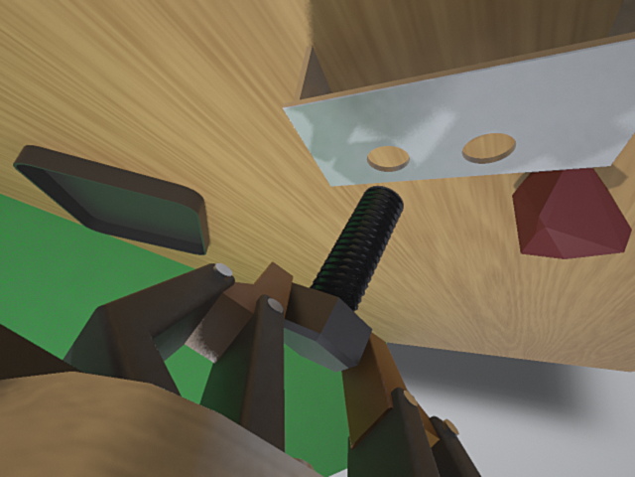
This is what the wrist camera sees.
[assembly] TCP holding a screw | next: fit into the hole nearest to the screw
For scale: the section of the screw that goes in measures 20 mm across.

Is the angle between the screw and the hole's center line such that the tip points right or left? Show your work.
Tip at [383, 201]
50 mm back along its center line: [337, 290]
If it were straight, that would be at [373, 310]
The difference has a component of 36.5 px left
At about 2.6 px/mm, that's 36.5 / 2.6 = 14.0 mm
Its tail end leans asin(14.0 / 50) = 16° that way, so its tip points right
Answer: Right
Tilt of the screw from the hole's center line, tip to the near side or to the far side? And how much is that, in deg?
15 degrees to the far side
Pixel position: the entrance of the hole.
[387, 159]
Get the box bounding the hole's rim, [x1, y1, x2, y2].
[366, 145, 409, 171]
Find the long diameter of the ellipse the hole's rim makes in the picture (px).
43
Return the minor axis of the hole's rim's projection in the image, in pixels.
26
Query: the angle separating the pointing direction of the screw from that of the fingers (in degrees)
49
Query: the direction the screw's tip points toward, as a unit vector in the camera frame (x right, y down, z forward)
[0.46, -0.74, 0.50]
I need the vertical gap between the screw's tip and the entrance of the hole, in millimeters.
23.8
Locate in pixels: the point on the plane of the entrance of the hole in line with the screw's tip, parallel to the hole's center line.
[387, 158]
